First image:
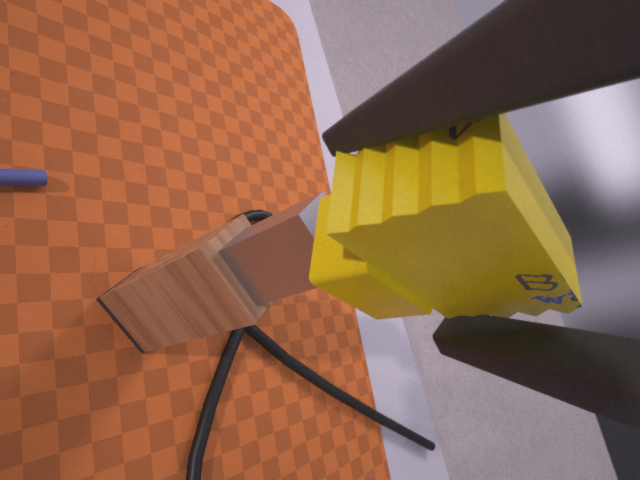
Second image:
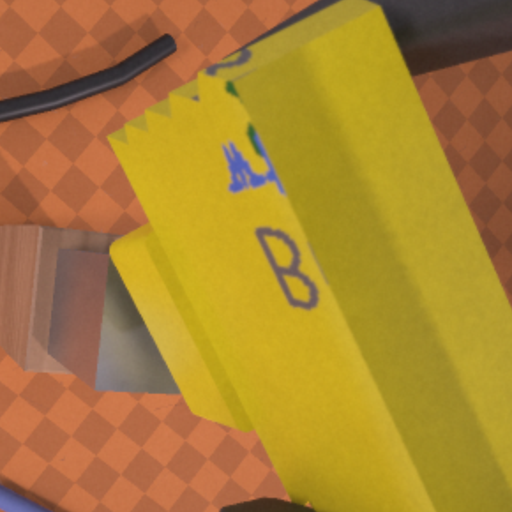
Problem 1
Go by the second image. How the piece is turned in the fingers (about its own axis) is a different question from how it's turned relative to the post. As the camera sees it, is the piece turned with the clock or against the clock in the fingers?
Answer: against
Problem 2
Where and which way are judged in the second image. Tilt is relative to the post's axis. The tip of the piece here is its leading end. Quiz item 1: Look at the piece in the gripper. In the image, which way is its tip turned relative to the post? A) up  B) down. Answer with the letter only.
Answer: B
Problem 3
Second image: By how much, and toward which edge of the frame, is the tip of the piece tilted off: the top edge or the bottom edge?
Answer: 6° toward the bottom edge
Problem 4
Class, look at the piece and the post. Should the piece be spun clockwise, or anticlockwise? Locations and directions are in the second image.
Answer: clockwise
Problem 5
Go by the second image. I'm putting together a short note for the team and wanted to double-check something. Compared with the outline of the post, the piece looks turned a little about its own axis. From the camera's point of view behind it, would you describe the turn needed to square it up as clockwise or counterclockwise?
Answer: Clockwise
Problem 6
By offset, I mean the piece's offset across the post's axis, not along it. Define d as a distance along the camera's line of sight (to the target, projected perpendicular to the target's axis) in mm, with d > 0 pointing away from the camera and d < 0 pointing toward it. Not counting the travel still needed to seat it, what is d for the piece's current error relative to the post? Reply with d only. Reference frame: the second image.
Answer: 6.0
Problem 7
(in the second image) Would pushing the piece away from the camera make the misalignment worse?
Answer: Yes
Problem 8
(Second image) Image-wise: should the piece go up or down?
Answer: Down
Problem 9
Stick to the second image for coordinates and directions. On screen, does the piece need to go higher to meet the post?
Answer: No
